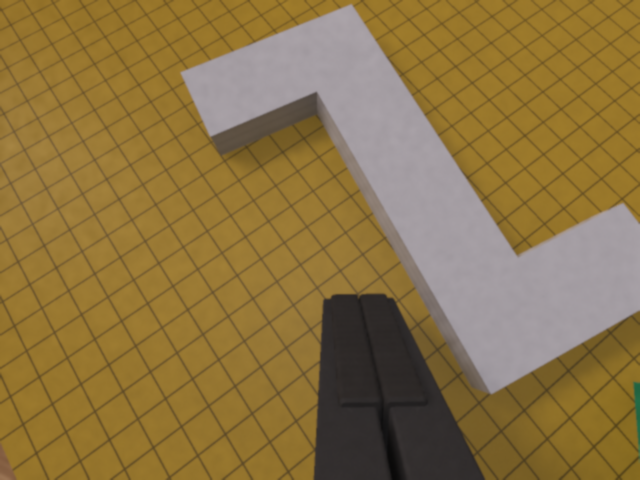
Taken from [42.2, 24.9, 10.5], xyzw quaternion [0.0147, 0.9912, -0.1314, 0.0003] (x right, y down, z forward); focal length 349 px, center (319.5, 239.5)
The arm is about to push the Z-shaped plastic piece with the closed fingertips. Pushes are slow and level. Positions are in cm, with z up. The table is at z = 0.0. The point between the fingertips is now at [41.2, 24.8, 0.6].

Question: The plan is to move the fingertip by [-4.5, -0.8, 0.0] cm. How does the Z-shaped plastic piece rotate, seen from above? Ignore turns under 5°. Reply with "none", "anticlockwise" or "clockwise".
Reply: anticlockwise
